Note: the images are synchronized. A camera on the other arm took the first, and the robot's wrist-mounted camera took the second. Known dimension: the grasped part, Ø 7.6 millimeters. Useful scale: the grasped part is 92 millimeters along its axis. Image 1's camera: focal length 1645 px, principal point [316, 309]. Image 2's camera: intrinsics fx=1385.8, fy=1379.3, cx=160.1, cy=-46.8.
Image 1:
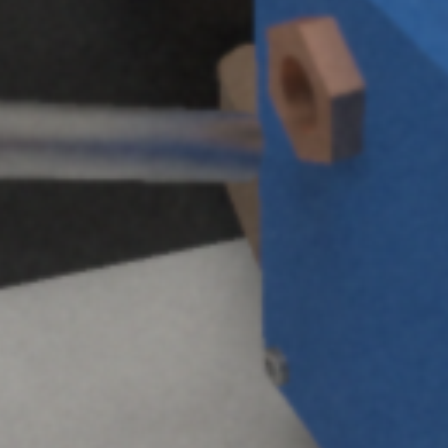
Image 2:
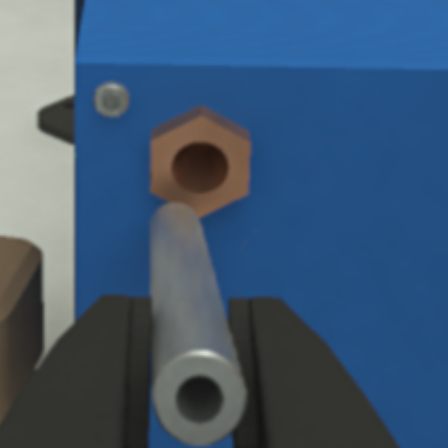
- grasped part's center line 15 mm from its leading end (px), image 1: [122, 143]
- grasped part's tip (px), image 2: [175, 228]
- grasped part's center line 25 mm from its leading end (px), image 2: [179, 257]
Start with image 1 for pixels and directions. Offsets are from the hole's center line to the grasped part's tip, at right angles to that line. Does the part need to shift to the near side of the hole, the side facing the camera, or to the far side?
near
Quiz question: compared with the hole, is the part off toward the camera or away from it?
Away from it
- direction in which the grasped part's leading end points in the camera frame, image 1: [0.83, -0.03, 0.56]
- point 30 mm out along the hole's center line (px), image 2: [205, 273]
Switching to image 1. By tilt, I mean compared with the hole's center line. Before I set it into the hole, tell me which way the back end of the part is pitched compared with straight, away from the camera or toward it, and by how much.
Toward the camera by 13°
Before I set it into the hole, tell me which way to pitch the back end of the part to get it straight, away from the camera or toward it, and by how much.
Away from the camera by 13°
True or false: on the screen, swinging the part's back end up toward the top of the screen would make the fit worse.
True
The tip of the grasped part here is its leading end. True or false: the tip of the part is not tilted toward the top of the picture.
True
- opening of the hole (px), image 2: [200, 167]
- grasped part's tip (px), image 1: [245, 147]
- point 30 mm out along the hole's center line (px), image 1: [29, 172]
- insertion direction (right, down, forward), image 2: [0.00, -0.31, 0.95]
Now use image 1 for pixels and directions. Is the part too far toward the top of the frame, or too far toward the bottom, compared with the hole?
Too far toward the bottom
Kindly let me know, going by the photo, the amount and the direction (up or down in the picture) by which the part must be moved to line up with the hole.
Up, 3.8 mm
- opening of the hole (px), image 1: [298, 94]
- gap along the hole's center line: 0.47 cm
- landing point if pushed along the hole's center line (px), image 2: [175, 212]
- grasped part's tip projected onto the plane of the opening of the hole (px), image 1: [284, 135]
